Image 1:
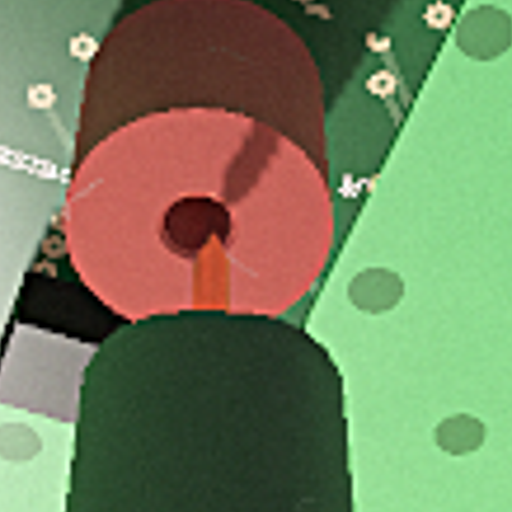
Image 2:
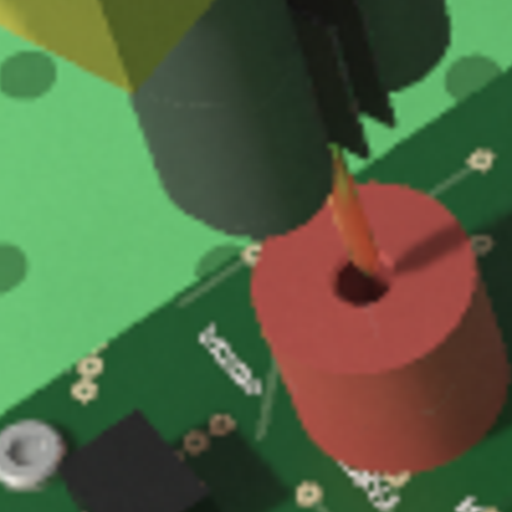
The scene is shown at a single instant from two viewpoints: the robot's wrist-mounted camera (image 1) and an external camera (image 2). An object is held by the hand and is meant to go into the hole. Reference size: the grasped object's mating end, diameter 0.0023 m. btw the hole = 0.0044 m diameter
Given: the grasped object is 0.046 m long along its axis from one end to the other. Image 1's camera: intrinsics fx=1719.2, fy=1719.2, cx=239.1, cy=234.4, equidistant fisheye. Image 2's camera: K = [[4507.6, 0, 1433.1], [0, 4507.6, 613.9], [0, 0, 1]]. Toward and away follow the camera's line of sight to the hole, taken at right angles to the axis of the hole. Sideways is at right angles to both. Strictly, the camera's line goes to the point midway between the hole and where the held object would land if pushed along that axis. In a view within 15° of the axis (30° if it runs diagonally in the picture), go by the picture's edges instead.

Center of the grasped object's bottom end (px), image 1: (212, 235)
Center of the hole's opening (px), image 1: (197, 227)
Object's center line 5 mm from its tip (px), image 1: (211, 279)
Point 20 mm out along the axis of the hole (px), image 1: (190, 425)
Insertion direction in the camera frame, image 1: [0.00, -0.54, 0.84]
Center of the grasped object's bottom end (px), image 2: (371, 275)
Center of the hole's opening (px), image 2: (363, 277)
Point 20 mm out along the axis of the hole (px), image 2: (313, 143)
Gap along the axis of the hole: 1.0 mm
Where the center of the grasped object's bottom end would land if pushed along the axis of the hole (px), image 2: (374, 282)
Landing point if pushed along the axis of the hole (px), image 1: (212, 226)
